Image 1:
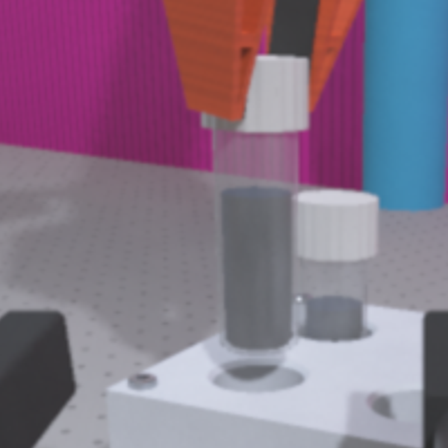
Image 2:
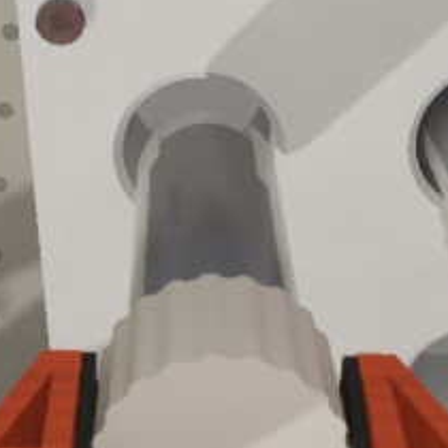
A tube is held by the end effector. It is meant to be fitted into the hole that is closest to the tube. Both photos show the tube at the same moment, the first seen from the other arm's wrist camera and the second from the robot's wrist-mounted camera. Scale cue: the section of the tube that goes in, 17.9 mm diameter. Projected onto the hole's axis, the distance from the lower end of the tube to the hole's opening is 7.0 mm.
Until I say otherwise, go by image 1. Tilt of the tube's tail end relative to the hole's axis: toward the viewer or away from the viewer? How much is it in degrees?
0°

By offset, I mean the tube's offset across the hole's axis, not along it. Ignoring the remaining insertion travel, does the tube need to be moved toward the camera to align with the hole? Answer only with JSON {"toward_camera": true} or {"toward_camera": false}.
{"toward_camera": true}
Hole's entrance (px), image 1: [259, 374]
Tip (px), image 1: [259, 344]
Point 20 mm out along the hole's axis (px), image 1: [257, 290]
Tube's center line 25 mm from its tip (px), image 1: [257, 237]
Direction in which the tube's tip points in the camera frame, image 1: [-0.04, 0.95, 0.30]
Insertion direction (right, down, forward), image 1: [-0.03, 0.95, 0.30]
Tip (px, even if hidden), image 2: [206, 172]
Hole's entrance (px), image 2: [199, 154]
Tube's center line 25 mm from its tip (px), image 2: [210, 261]
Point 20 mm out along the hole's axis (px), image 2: [201, 217]
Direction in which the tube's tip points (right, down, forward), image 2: [0.00, -0.45, 0.89]
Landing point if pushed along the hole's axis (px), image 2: [205, 152]
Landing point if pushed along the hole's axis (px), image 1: [260, 373]
